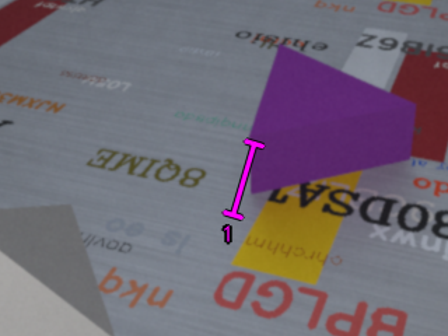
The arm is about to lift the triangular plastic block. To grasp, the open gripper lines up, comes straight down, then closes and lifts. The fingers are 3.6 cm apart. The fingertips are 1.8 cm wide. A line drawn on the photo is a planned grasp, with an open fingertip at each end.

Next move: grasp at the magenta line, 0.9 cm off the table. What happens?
A finger hits the triangular plastic block on the way in.
